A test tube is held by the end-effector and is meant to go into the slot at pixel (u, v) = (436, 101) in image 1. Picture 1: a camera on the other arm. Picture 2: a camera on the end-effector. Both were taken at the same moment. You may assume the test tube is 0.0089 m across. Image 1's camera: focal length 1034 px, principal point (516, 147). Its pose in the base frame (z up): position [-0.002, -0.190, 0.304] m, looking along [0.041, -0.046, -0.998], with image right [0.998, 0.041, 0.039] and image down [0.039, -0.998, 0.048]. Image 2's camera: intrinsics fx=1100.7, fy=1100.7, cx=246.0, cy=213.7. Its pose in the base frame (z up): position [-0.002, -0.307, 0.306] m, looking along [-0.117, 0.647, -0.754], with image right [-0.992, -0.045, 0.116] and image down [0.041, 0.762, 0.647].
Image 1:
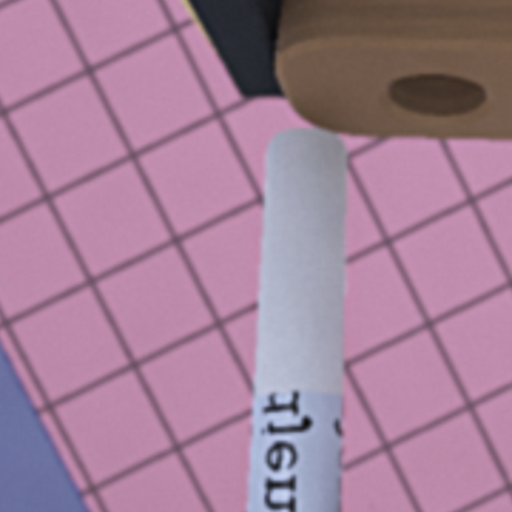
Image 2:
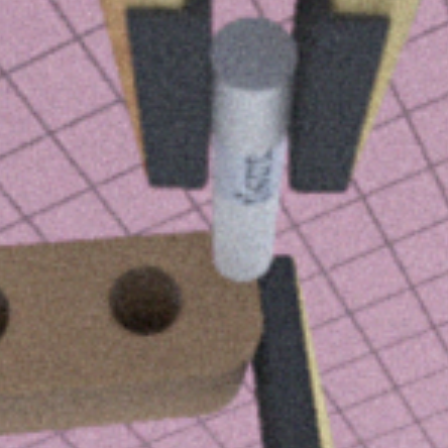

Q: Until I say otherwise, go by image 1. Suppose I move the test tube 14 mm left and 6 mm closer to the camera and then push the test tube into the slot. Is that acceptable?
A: Not yet. That move goes the wrong way. Swing the test tube's tail end 4 degrees left, pivoting on its leading end. Move the test tube 14 mm right and 6 mm closer to the camera. Then slide it straight in.
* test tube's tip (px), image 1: (307, 142)
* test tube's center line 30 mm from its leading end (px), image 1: (298, 410)
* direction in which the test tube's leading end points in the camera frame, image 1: [-0.05, -0.92, 0.40]
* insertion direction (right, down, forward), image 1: [0.02, -0.91, 0.42]
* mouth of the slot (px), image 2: (145, 298)
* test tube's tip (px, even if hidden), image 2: (241, 255)
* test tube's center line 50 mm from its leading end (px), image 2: (251, 91)
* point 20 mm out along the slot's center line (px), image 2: (147, 251)
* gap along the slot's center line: 3 mm
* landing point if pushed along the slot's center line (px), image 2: (239, 262)
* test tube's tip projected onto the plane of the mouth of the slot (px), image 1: (310, 116)
